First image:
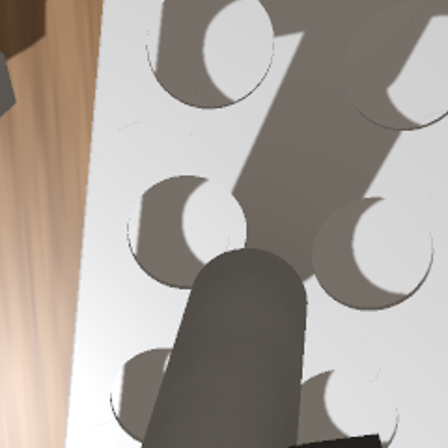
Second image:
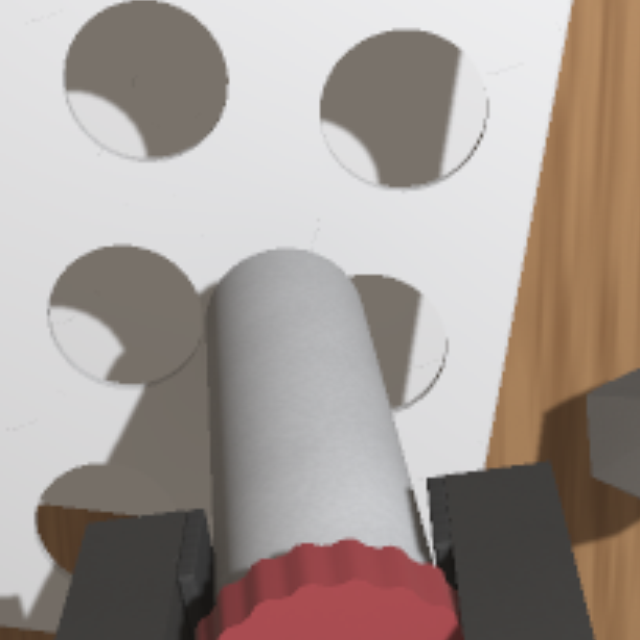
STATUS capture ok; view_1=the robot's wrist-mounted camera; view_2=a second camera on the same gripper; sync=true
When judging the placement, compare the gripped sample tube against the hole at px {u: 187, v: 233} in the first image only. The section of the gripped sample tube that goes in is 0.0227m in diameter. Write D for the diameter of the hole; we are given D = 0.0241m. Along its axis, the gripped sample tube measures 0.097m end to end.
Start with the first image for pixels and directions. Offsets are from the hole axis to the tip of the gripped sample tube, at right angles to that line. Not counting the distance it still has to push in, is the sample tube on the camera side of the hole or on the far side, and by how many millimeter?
On the far side, 9.6 mm.
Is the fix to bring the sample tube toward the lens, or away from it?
Toward the lens, 9.6 mm.
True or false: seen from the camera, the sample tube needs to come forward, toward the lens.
True
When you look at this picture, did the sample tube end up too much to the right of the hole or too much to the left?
right
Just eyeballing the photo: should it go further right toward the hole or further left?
It should go further left.
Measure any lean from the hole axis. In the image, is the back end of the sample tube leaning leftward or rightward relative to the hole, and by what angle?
Leftward, 5°
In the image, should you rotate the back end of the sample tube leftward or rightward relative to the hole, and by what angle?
Rightward, 5°
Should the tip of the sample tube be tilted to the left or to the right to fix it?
The tip should be tilted to the left.
